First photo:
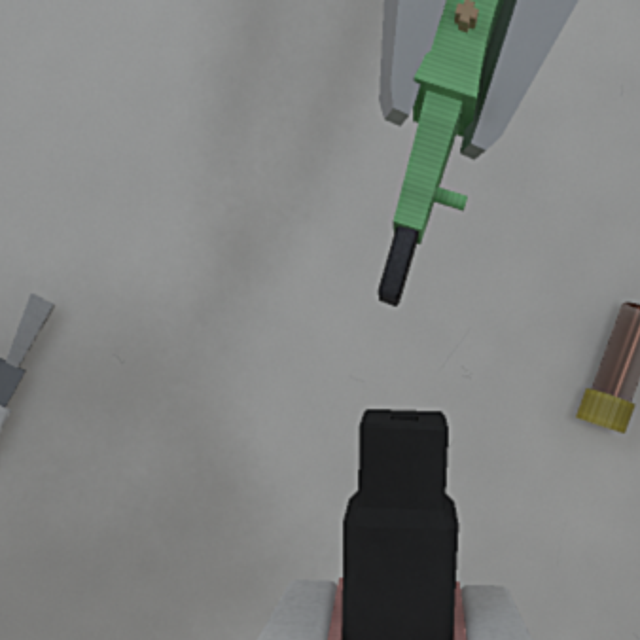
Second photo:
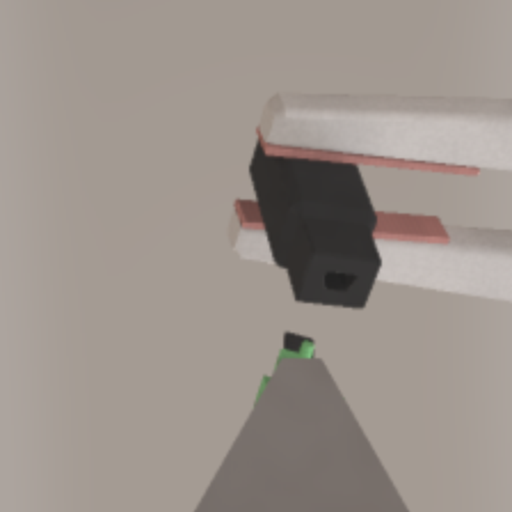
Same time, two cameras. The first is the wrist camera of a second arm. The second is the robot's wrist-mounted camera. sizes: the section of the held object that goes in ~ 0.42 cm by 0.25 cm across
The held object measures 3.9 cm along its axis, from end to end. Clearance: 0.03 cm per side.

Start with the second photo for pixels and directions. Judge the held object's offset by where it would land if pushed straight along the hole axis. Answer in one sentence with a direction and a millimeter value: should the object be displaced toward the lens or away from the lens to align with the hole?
It should be displaced 1.9 mm away from the lens.

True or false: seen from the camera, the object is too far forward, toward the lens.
True

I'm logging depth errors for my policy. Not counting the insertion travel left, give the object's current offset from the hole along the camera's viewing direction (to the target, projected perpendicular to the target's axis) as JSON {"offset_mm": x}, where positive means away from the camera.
{"offset_mm": -1.9}

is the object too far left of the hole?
yes

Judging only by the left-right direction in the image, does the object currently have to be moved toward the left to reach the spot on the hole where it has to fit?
No

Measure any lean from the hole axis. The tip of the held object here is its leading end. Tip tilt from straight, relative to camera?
20° away from the camera.

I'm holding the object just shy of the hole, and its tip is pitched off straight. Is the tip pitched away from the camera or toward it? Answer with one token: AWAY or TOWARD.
AWAY

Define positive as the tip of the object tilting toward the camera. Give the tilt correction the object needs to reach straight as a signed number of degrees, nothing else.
20

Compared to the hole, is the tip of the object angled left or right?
Right.

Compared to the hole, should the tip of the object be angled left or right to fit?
Left.

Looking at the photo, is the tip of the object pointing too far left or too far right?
It's pointing too far right.
